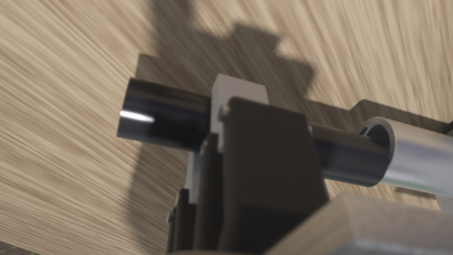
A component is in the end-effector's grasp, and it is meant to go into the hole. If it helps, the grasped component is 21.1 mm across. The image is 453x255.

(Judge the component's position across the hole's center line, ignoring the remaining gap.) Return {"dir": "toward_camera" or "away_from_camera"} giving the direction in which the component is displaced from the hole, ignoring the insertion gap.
{"dir": "toward_camera"}
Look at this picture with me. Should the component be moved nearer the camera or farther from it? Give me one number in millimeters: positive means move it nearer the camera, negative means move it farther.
-3 mm
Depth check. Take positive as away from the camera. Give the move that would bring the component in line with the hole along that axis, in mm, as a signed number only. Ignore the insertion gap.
+3
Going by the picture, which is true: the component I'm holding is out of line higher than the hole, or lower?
lower
